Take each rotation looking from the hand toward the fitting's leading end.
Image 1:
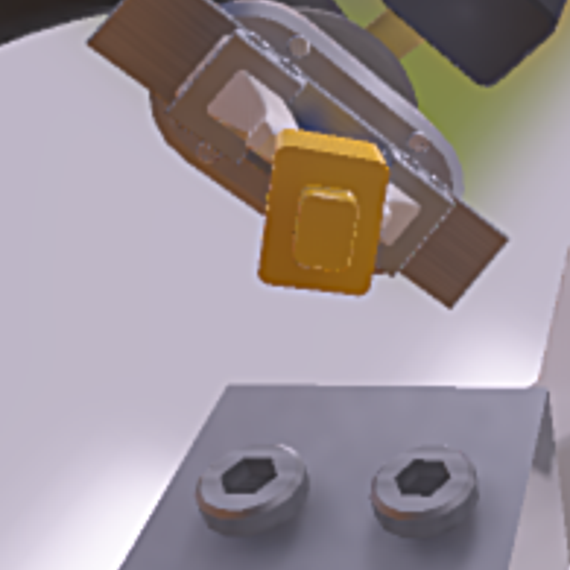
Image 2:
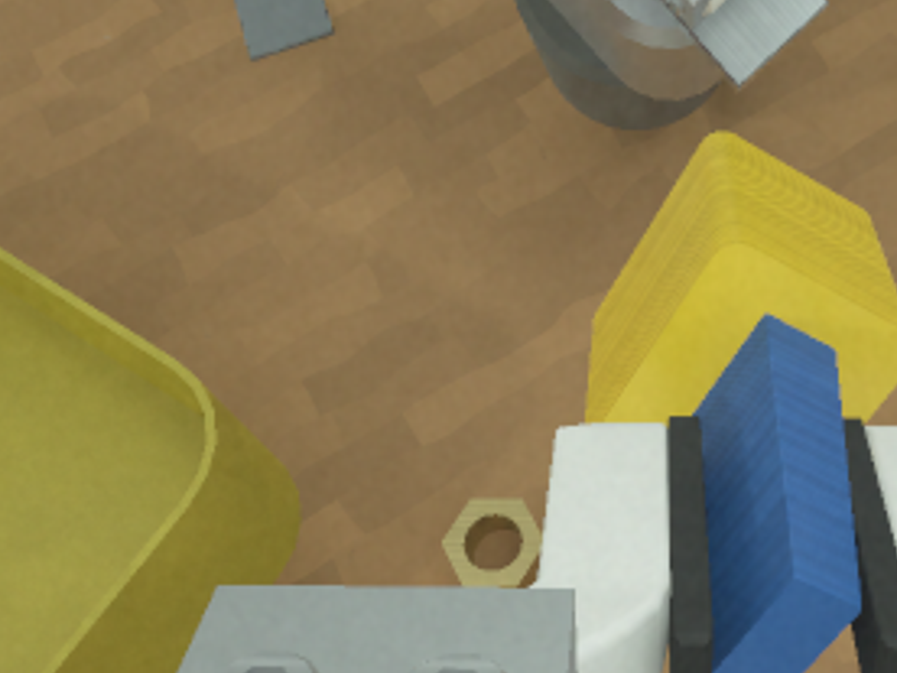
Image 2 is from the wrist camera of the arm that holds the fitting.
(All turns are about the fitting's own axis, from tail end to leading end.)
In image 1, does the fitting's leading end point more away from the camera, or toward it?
Toward
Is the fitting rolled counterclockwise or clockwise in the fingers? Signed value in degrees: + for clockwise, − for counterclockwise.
30
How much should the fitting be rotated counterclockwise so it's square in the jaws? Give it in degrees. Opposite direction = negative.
30
